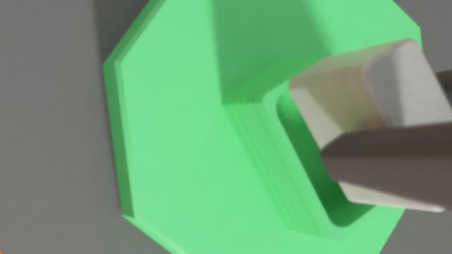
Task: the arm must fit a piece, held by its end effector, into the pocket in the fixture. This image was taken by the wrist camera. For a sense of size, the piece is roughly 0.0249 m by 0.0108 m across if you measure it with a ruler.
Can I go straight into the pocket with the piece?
Not yet. Tilt the piece's back end 6 degrees away from the viewer, pivoting on its leading end. Move the piece 4 mm toward the bottom of the picture and 2 mm away from the viewer. Then guide it straight in.
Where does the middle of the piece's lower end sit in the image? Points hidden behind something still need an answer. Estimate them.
[340, 129]
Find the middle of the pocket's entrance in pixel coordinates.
[332, 148]
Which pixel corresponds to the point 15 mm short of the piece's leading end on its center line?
[389, 126]
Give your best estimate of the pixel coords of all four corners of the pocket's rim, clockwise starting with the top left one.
[269, 100], [328, 61], [392, 193], [337, 235]
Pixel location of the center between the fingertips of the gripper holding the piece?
[377, 126]
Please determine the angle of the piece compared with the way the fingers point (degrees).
7 degrees
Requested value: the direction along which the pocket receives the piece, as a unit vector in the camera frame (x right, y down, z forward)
[-0.35, -0.01, 0.94]
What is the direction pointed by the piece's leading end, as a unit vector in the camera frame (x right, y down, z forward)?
[-0.25, 0.02, 0.97]
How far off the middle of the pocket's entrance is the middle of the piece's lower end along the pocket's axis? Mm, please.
5 mm
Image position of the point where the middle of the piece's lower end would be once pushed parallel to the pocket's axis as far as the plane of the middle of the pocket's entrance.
[323, 129]
